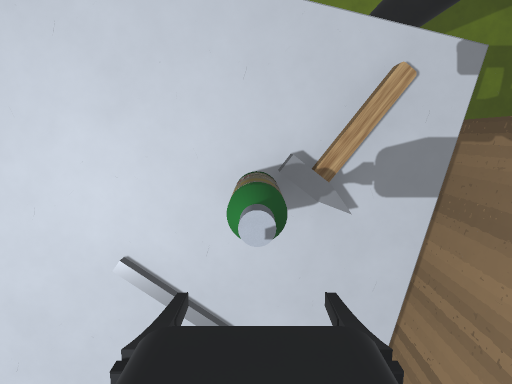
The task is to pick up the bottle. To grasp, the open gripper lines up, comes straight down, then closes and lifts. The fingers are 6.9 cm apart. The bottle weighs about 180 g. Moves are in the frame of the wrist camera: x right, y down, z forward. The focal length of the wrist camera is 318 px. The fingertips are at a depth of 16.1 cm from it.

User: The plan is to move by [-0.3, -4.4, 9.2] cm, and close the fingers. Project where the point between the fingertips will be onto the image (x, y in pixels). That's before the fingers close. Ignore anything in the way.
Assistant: [252, 204]

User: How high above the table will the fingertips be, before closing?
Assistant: 12.0 cm

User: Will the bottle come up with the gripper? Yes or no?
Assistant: No
